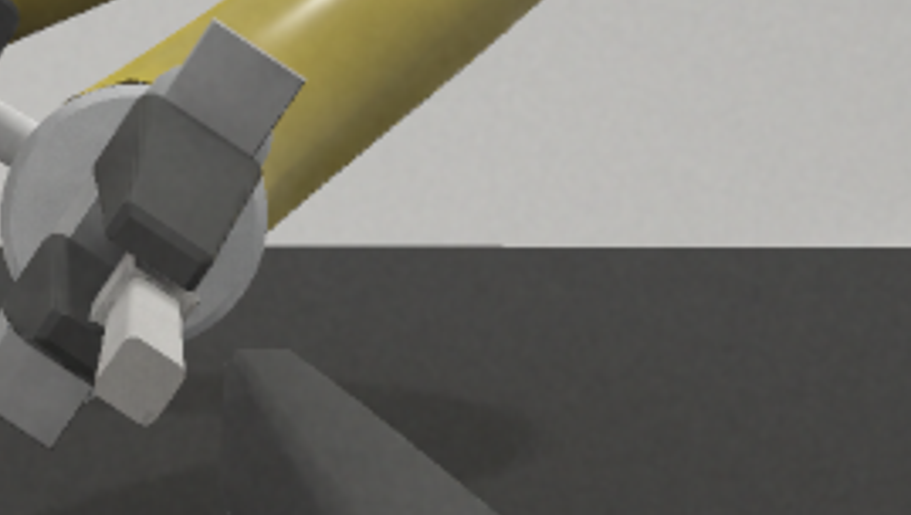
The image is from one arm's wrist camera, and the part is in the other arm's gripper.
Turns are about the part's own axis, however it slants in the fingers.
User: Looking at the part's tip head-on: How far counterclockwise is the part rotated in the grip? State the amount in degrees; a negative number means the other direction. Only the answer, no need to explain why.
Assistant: 0
